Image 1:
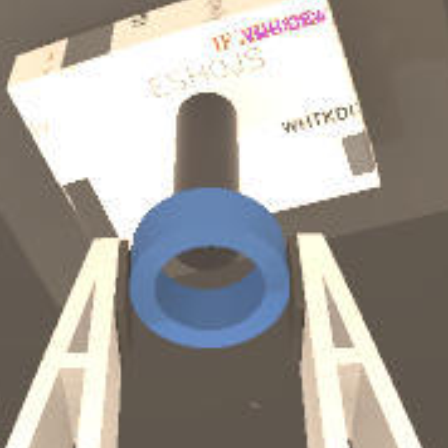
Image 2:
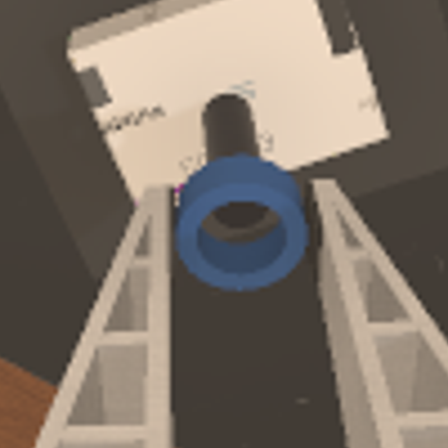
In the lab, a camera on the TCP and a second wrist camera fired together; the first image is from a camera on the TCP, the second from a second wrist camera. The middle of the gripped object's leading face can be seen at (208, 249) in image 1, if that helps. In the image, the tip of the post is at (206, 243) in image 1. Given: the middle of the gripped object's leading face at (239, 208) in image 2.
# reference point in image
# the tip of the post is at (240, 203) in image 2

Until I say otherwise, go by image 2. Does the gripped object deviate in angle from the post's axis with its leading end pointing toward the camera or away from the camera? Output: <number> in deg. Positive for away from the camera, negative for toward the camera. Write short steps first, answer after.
If it were straight, the gripped object would be seen about 32° from end-on
It's seen about 34° from end-on
Its rear end leans 34 - 32 = 2° away from the camera, so its leading end points toward the camera
So: -2

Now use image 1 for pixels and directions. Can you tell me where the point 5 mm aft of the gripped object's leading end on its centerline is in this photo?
(208, 270)

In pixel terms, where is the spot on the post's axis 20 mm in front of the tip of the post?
(205, 335)

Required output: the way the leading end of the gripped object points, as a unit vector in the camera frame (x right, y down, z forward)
[-0.01, -0.73, 0.69]

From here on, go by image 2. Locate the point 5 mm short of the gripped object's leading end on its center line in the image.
(240, 224)

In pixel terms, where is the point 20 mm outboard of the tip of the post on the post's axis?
(249, 265)

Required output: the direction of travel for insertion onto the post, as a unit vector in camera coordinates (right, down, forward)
[-0.01, -0.49, 0.87]

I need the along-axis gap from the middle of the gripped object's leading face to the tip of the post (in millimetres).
1.6

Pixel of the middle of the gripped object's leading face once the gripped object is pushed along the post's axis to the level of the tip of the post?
(238, 204)

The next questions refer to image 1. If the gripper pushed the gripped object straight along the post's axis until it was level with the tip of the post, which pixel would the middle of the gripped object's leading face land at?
(208, 243)

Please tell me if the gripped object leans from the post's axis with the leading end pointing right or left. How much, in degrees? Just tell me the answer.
2 degrees left
